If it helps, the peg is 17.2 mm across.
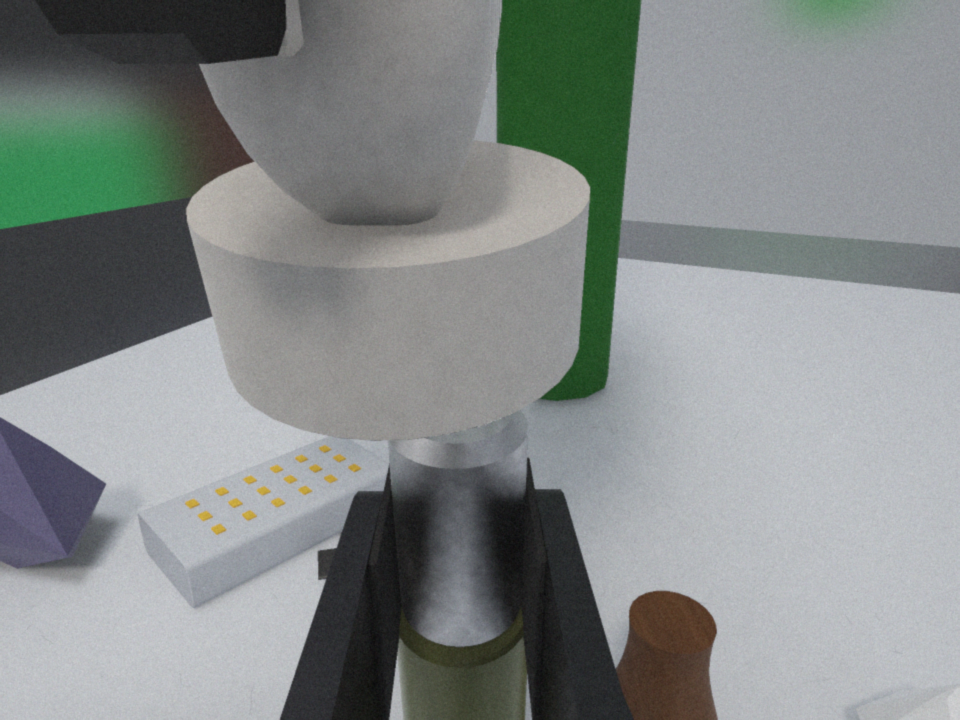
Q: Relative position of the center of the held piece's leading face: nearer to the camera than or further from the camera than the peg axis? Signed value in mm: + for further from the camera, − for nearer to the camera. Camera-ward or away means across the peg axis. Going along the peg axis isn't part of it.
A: -22
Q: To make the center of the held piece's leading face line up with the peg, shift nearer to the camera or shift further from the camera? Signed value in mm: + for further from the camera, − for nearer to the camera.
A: +22
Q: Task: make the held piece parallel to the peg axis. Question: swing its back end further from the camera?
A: yes
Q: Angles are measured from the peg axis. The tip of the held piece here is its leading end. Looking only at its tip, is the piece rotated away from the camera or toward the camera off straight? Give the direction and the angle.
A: Away from the camera, 4.4°
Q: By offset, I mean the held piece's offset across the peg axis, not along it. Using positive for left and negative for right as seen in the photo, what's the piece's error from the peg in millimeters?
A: +4 mm
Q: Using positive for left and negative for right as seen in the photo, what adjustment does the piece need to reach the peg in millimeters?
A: -4 mm
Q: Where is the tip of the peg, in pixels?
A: (457,411)
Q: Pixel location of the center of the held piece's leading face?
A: (406,334)
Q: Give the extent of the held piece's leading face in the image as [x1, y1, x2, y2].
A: [227, 263, 578, 443]
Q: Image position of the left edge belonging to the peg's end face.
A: (402,414)
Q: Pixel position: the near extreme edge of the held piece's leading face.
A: (402,443)
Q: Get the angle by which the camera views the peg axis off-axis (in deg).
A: 57.6°
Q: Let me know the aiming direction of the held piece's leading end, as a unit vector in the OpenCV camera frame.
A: [0.02, 0.84, 0.54]
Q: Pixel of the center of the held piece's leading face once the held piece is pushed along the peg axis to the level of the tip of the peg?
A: (419,540)
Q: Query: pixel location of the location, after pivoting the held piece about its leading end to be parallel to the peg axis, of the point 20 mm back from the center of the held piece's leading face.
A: (388,44)
